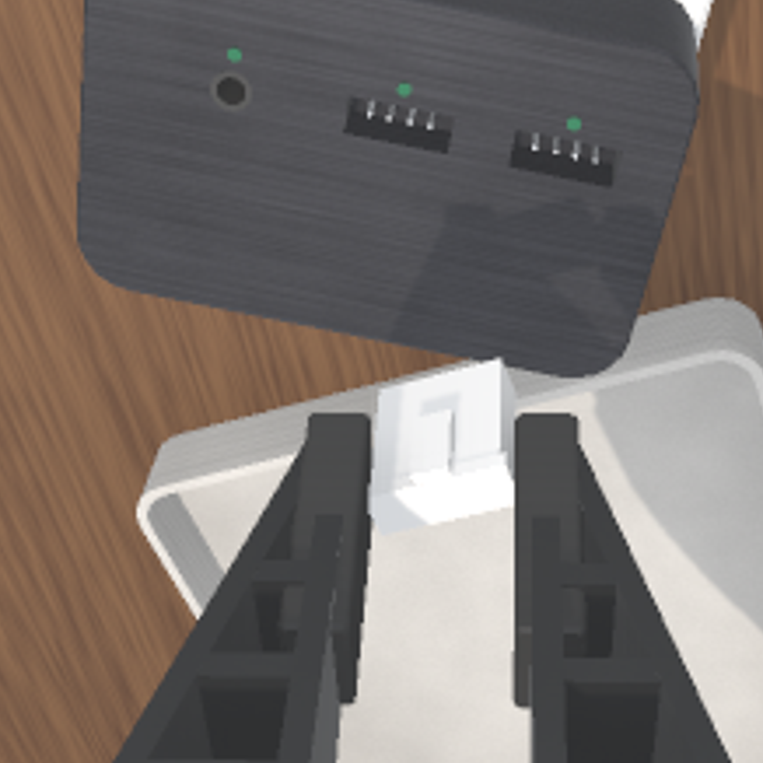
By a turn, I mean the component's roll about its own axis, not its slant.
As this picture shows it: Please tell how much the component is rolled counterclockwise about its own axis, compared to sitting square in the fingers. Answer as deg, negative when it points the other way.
19
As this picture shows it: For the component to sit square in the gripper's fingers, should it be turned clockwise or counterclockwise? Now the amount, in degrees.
19° clockwise
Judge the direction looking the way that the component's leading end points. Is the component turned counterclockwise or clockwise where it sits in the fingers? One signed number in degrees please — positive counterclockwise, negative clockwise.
19
